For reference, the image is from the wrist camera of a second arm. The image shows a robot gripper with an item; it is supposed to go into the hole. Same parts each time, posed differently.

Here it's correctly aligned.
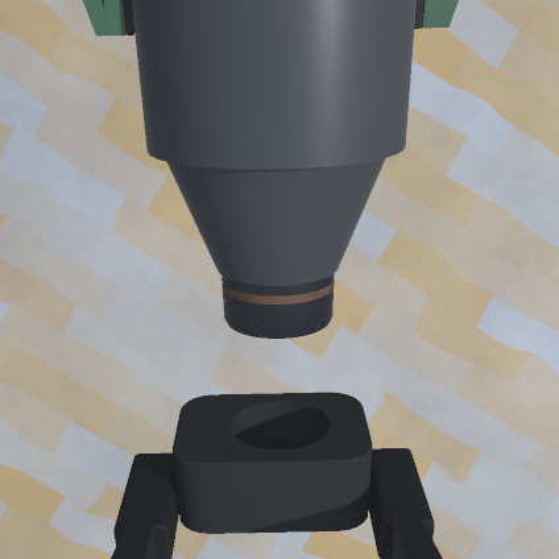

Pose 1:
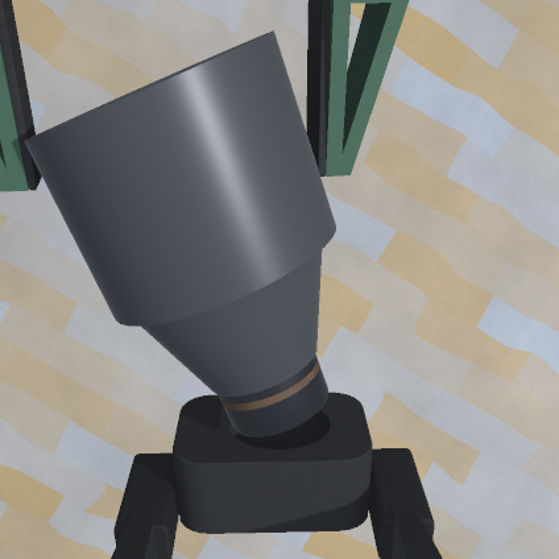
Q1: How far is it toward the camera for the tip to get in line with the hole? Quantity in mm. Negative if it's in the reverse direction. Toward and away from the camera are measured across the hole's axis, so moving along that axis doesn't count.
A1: -2.2

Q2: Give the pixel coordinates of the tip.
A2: [281, 409]

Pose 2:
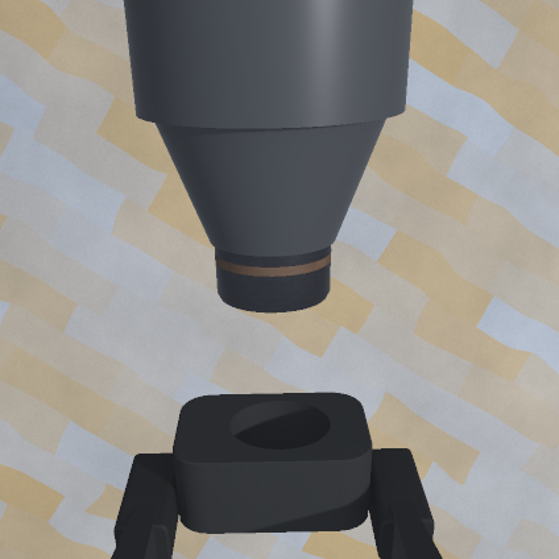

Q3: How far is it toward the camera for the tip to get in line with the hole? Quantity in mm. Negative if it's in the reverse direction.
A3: -2.0

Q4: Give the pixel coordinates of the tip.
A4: [273, 294]

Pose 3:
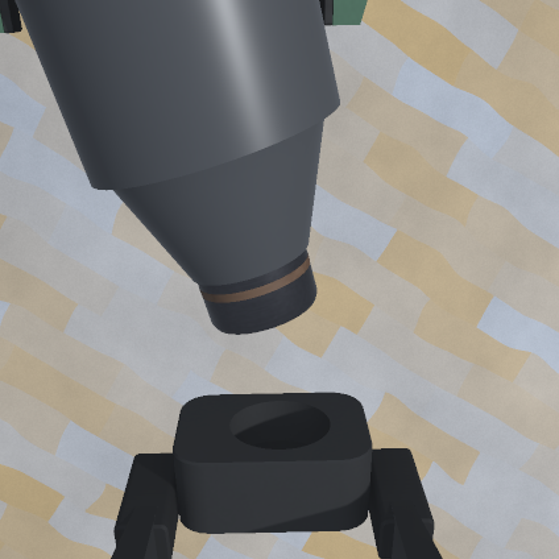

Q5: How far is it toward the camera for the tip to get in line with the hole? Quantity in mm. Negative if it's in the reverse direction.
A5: -0.8

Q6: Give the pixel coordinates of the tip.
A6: [265, 309]

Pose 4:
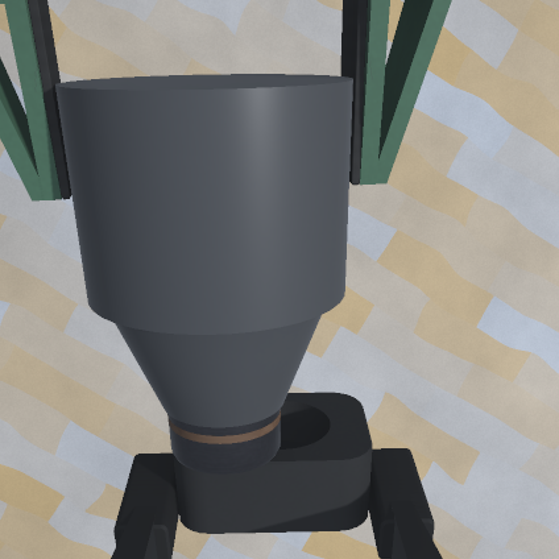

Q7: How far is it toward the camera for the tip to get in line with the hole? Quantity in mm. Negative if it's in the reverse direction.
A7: -12.6

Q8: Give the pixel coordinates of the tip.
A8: [226, 447]

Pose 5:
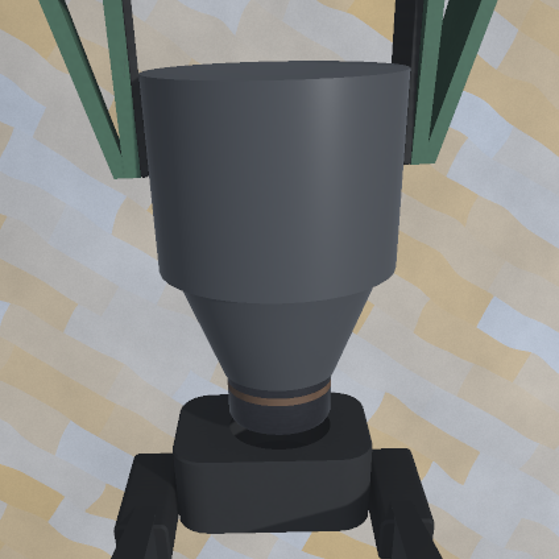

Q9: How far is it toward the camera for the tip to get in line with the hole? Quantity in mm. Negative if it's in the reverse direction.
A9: 0.0

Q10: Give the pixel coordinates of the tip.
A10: [279, 411]
